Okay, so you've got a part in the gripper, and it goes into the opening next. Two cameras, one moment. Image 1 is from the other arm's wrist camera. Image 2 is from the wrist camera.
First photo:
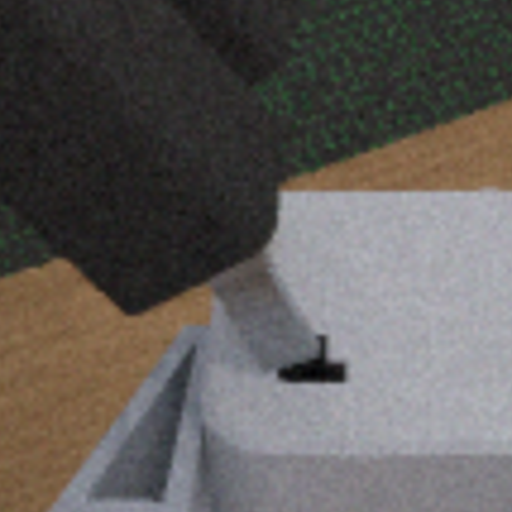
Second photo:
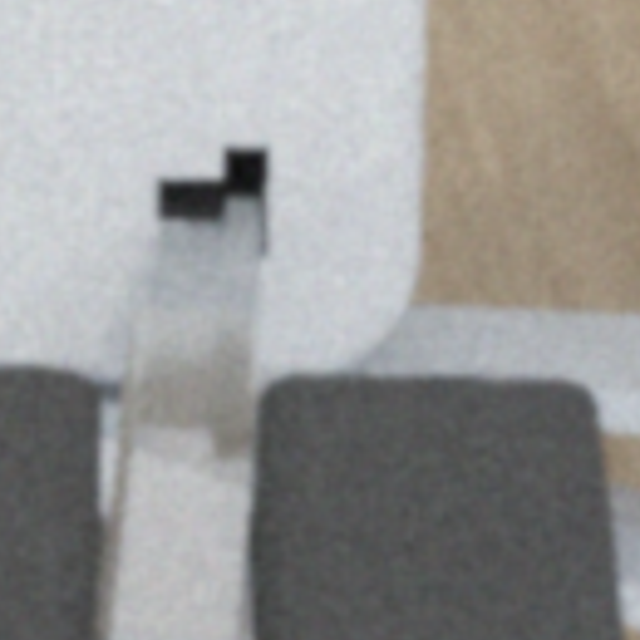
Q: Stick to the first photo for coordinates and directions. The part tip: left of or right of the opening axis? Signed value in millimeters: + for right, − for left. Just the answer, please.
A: -1.5

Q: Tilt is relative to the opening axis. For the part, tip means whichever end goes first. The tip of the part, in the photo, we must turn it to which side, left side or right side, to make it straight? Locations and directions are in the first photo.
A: left

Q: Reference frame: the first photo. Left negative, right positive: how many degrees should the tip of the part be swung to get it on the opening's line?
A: -22°

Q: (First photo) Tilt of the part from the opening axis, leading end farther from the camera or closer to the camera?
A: closer

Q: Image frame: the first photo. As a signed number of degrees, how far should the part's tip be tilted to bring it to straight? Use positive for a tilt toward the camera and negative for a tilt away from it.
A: -4°

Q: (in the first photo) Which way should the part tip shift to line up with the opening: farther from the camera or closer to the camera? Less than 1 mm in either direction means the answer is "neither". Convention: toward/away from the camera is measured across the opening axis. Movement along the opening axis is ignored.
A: neither
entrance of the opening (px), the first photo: (313, 357)
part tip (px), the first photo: (293, 345)
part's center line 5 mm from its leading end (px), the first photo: (267, 302)
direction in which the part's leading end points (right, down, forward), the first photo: [0.37, 0.83, 0.41]
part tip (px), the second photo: (210, 238)
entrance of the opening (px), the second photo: (211, 200)
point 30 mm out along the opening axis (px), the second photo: (204, 371)
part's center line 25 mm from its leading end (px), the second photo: (176, 593)
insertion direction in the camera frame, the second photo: [0.06, -0.11, 0.99]
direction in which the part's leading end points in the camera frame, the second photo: [0.10, -0.47, 0.88]
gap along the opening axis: 1.4 mm
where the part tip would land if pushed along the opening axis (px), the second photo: (210, 231)
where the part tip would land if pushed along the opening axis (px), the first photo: (294, 357)
